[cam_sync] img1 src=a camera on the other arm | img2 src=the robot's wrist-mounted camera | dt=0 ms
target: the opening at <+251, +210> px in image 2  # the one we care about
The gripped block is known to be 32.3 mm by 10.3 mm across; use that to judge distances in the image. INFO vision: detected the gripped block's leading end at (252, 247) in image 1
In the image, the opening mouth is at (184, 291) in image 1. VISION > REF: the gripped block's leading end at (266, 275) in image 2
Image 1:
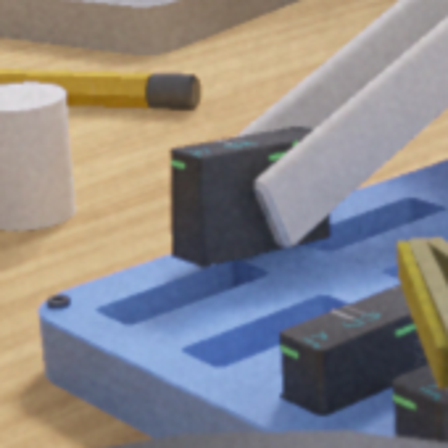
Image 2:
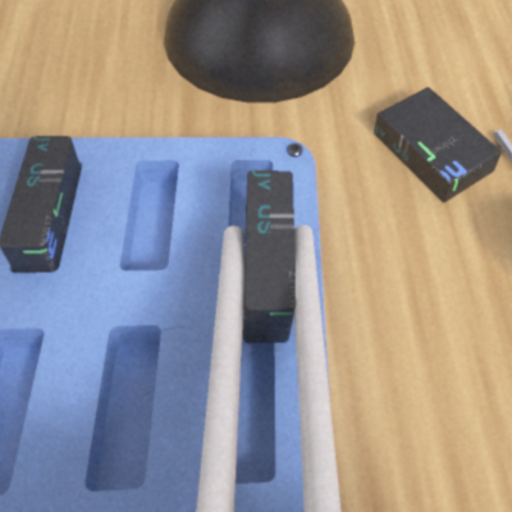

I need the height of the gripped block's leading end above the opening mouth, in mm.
2 mm
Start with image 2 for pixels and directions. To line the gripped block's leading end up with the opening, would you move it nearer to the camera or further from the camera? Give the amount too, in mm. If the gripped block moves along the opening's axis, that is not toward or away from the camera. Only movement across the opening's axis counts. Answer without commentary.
further, 20 mm
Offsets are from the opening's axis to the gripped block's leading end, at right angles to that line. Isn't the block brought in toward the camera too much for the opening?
Yes
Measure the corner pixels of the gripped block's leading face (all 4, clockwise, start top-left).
(245, 214), (287, 214), (289, 343), (242, 343)
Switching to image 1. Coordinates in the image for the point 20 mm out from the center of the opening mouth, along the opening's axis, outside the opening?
(176, 187)
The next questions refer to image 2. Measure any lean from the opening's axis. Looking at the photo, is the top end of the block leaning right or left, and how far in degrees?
Right, 2°
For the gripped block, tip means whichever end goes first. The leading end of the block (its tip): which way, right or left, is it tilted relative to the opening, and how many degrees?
Left, 2°
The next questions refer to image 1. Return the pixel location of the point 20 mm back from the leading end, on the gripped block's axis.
(251, 144)
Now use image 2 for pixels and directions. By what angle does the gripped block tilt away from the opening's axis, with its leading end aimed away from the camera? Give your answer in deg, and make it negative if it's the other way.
6
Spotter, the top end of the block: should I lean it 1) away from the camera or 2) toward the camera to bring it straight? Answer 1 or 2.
1
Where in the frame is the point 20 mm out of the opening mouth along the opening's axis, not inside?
(249, 161)
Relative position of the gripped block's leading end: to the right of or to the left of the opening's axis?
right
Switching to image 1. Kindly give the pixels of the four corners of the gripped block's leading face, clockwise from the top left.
(168, 256), (298, 227), (333, 237), (202, 268)
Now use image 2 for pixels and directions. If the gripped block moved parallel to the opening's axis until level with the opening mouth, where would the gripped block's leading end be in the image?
(266, 279)
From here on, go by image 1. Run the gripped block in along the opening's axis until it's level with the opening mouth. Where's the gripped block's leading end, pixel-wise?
(252, 256)
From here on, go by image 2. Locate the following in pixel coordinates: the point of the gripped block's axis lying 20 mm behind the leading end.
(270, 236)
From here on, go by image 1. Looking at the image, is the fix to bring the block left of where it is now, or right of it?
The fix is to bring it left.
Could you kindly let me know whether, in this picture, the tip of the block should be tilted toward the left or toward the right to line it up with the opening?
The tip should be tilted toward the right.
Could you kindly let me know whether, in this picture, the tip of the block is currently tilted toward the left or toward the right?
The tip is tilted toward the left.
